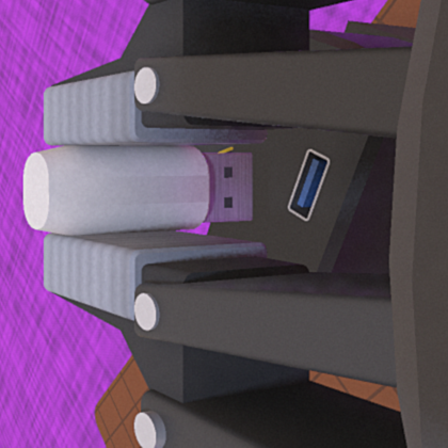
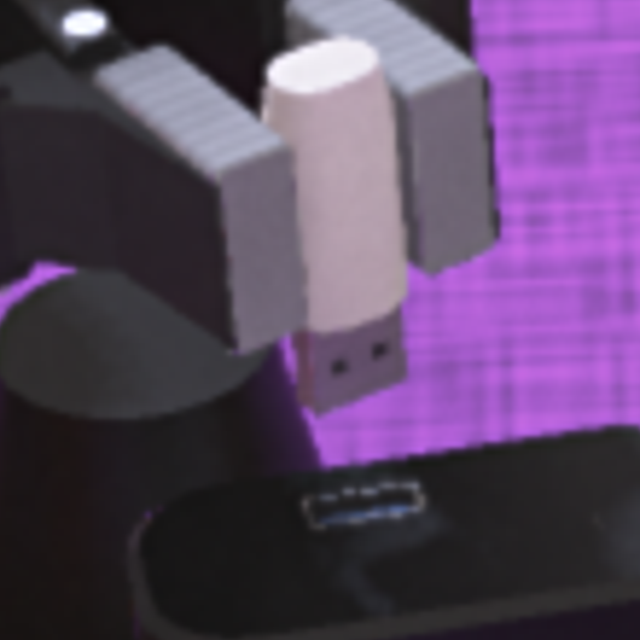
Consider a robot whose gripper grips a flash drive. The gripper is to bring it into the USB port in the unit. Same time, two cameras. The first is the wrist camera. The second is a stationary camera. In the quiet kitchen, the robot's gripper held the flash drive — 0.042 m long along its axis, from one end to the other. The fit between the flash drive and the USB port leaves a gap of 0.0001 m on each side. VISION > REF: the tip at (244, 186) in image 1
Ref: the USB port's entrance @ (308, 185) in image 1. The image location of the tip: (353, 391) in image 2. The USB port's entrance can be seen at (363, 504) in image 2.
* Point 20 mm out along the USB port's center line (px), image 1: (225, 186)
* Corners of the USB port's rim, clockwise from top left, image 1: (309, 150), (328, 160), (307, 219), (289, 208)
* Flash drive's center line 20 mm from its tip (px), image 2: (339, 241)
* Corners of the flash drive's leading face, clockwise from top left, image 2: (296, 401), (387, 362), (409, 380), (318, 419)
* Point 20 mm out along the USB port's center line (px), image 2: (350, 359)
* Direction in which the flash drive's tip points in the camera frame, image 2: [0.00, 0.79, 0.61]
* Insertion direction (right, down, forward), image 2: [0.00, 0.79, 0.61]
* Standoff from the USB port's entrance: 15.8 mm
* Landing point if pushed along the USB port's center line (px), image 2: (363, 505)
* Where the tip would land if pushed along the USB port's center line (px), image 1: (308, 185)

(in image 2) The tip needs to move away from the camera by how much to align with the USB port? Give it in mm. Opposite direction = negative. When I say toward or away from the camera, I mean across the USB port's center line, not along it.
0.0

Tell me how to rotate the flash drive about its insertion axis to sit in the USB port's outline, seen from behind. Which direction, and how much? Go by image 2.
Clockwise, 24 degrees
